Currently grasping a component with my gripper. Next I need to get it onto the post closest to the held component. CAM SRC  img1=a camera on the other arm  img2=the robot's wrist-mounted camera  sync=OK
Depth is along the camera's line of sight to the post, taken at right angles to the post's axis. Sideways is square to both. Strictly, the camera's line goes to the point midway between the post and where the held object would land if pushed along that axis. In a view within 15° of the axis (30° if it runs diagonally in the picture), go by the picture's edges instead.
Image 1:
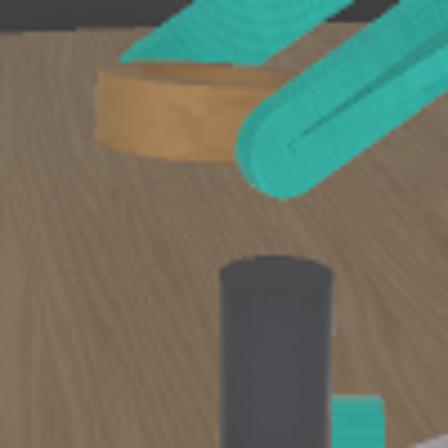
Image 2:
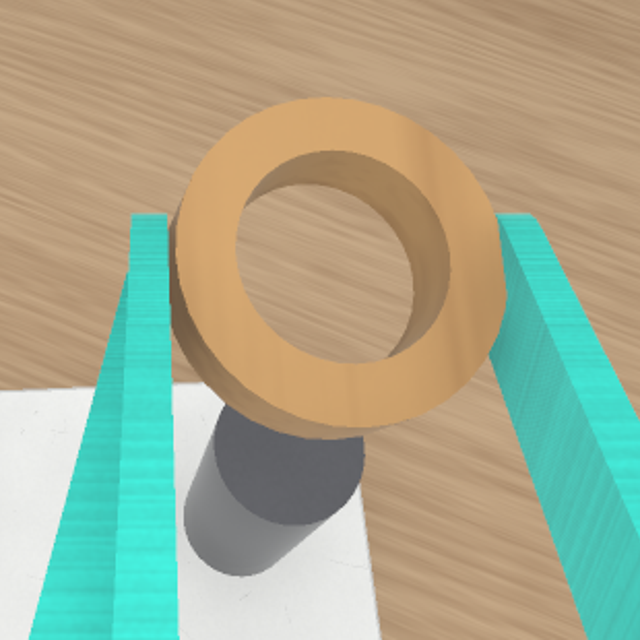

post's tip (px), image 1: [276, 275]
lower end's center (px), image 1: [207, 144]
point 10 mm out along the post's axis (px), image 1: [277, 225]
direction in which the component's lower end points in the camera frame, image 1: [-0.07, 0.97, 0.25]
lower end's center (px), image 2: [315, 279]
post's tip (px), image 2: [289, 446]
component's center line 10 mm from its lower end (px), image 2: [337, 259]
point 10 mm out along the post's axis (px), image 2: [300, 430]
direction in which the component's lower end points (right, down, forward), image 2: [-0.11, 0.36, 0.93]
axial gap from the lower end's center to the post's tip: 28 mm
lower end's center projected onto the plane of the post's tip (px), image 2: [283, 344]
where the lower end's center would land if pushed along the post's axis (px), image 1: [207, 290]
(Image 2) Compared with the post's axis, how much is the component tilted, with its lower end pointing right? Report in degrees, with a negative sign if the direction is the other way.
-7
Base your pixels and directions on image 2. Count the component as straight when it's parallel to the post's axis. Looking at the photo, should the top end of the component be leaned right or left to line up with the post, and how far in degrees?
Left, 7°
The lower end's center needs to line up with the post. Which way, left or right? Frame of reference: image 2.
right
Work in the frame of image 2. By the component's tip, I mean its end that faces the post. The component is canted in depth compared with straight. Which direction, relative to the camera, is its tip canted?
Away from the camera
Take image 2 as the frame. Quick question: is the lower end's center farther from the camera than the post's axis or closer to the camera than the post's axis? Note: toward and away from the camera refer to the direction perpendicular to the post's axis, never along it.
farther
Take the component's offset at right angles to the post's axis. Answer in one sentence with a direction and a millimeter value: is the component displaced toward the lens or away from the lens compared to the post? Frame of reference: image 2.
It is displaced 13 mm away from the lens.
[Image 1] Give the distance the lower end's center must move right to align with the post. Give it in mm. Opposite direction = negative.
13
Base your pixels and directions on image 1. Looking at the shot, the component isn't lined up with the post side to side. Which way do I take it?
Right
